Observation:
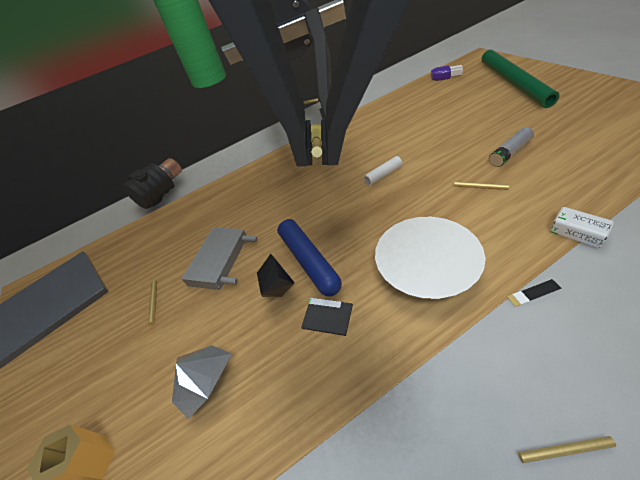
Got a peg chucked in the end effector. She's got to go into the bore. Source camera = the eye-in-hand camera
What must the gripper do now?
Move the peg 1.6 mm down in the image. Then guide it straight in.
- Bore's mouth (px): [316, 141]
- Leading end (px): [316, 142]
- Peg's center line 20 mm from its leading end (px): [316, 146]
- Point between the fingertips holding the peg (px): [316, 151]
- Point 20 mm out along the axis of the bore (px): [316, 144]
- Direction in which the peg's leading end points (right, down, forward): [-0.01, -0.38, 0.93]
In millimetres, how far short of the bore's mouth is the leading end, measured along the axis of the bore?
Hard to tell from nearly end-on: roughly 19 to 41 mm. A side view would settle it.
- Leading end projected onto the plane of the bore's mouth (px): [316, 138]
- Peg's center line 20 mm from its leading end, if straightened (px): [316, 146]
